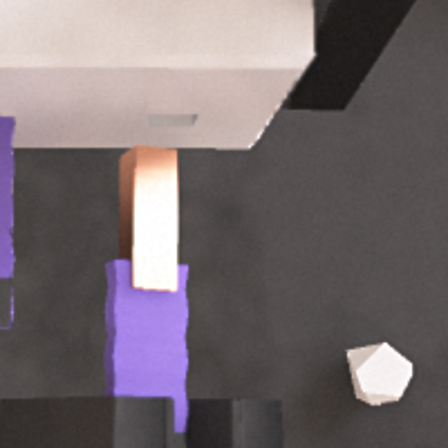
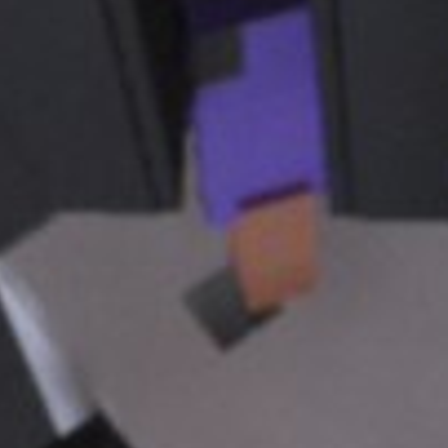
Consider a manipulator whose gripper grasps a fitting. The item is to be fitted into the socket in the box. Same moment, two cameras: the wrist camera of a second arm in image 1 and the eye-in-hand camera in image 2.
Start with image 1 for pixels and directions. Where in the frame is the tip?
[148, 152]
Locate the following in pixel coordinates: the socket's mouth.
[171, 120]
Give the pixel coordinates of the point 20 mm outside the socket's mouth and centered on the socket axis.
[172, 293]
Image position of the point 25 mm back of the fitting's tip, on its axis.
[145, 373]
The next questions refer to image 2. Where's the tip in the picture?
[271, 272]
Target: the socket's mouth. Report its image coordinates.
[231, 303]
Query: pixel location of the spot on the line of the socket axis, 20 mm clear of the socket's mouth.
[204, 170]
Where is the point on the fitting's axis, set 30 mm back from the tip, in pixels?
[259, 59]
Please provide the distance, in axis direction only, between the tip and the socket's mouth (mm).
4 mm
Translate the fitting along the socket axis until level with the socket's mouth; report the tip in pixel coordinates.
[275, 297]
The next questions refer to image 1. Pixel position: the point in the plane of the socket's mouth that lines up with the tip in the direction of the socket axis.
[148, 116]
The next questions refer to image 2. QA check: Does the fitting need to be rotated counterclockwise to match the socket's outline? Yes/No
Yes
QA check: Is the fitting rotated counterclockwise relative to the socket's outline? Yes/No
No
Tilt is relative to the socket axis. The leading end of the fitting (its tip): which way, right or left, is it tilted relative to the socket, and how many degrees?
Left, 2°
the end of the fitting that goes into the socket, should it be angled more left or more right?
right
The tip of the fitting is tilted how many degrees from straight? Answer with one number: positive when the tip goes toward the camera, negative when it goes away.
-2°
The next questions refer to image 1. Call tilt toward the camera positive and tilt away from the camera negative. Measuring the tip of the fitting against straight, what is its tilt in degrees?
-3°
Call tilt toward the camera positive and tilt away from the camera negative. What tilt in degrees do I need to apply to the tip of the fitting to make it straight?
+3°
